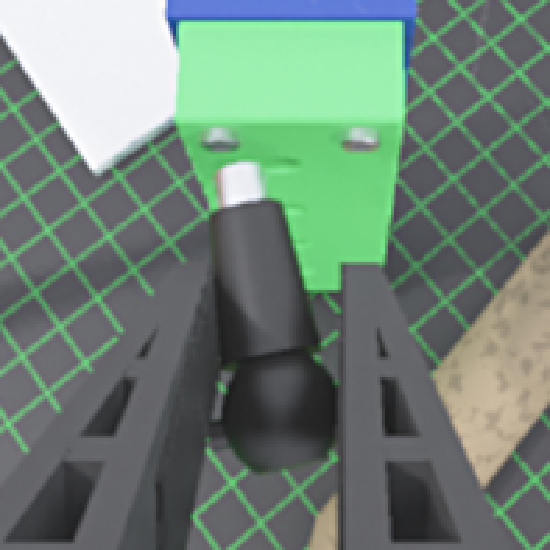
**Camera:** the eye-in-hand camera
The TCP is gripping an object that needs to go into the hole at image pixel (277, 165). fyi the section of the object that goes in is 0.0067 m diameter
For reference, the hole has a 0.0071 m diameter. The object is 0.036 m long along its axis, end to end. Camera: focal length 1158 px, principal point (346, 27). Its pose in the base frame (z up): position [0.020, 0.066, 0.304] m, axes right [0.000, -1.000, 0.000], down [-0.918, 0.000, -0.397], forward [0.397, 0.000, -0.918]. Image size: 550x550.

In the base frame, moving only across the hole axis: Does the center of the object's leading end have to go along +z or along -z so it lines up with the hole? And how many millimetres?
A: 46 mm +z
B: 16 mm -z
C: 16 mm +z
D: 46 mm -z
B
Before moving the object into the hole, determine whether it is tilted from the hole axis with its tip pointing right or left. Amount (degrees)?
left, 12°
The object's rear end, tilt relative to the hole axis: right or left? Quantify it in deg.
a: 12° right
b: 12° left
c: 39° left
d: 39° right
a
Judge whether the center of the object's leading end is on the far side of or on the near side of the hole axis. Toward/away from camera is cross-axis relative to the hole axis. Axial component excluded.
near side
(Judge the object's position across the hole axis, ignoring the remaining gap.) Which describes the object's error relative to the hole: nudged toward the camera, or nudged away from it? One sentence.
It's nudged toward the camera.
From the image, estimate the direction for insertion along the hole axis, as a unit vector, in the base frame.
[1.00, 0.00, 0.00]
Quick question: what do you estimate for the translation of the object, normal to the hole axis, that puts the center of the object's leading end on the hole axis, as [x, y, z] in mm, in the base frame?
[0.0, -3.9, -16.5]
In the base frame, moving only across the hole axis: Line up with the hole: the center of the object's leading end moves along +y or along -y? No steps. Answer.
-y
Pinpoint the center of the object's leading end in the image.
(238, 171)
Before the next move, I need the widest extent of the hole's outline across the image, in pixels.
49 px
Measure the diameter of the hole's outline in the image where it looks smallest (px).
14 px
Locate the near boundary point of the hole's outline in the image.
(277, 158)
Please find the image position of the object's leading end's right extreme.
(264, 166)
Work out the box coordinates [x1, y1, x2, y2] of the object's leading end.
[212, 162, 264, 180]
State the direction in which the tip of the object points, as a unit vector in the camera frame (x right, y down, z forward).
[-0.21, -0.90, 0.39]
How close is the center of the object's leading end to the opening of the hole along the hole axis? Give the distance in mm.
6 mm
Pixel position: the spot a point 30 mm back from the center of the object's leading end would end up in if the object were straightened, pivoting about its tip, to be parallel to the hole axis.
(229, 417)
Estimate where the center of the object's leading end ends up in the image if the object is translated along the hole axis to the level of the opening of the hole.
(240, 128)
